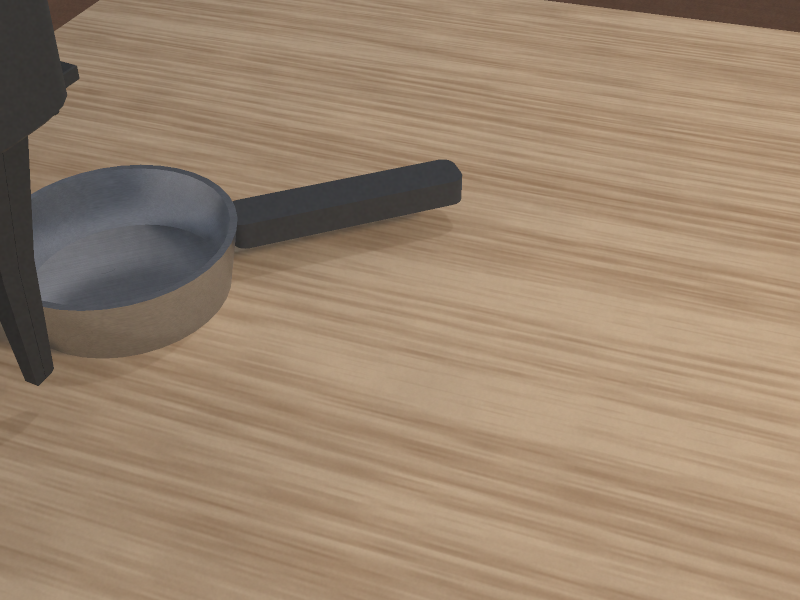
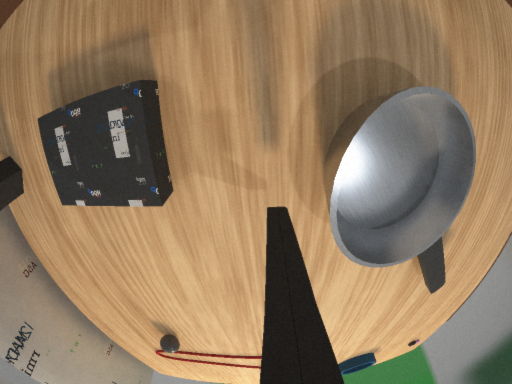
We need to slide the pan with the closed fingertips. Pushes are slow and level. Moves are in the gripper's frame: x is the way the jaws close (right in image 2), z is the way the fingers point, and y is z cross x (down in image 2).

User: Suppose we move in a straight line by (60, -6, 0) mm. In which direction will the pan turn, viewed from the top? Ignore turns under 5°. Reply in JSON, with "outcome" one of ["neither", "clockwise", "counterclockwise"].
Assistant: {"outcome": "neither"}

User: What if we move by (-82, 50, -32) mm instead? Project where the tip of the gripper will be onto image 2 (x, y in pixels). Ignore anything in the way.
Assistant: (146, 299)

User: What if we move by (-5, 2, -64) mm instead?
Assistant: (274, 328)
